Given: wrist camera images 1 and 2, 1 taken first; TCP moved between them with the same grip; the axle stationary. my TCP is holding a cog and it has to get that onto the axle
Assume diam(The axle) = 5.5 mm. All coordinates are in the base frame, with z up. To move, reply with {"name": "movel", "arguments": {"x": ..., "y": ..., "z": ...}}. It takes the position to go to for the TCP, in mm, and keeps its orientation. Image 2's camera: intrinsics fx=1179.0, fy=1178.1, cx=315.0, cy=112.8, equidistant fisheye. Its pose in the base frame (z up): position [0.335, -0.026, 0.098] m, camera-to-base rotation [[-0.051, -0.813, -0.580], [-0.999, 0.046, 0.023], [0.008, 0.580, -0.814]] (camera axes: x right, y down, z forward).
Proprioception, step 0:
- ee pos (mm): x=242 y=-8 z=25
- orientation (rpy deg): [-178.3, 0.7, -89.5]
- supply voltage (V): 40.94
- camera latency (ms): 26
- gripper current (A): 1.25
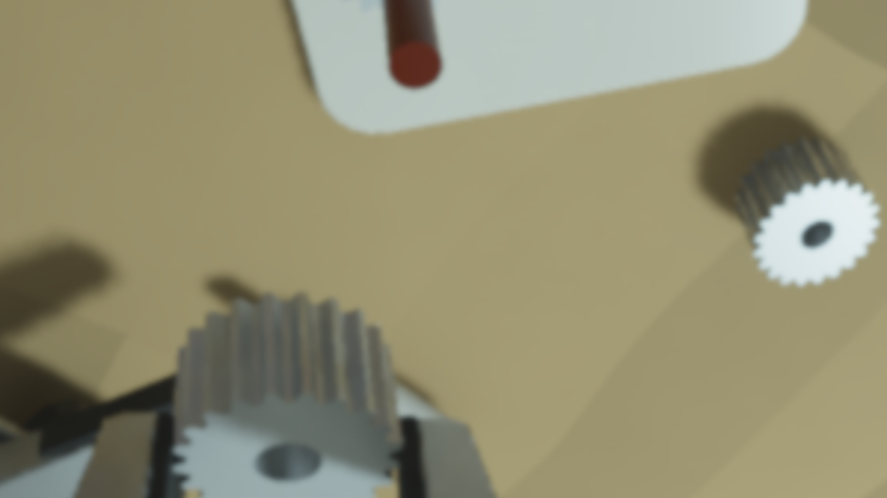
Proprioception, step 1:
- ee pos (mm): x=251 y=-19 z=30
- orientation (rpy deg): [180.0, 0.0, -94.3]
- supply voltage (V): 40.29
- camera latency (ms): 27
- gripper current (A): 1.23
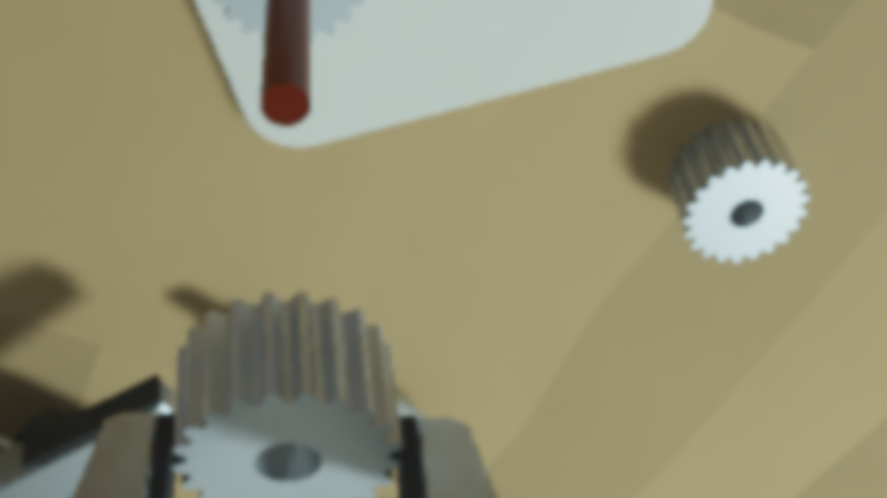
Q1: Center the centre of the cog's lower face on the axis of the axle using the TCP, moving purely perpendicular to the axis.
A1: {"name": "movel", "arguments": {"x": 263, "y": -20, "z": 30}}

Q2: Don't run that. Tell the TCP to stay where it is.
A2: {"name": "movel", "arguments": {"x": 251, "y": -19, "z": 30}}
